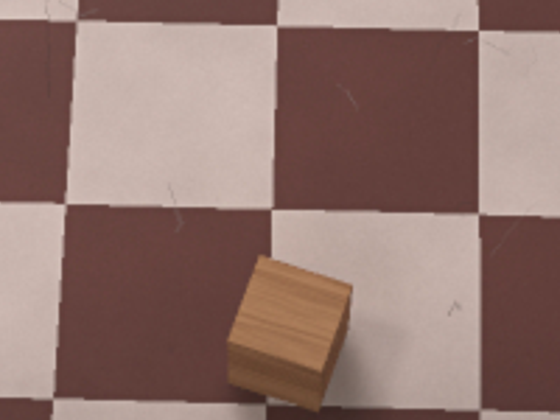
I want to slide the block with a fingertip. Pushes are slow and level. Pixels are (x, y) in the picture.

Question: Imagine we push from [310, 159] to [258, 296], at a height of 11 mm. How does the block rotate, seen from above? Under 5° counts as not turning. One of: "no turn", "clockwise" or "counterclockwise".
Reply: counterclockwise

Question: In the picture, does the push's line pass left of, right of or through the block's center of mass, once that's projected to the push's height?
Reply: Left of it

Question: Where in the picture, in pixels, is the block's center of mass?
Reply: [289, 334]
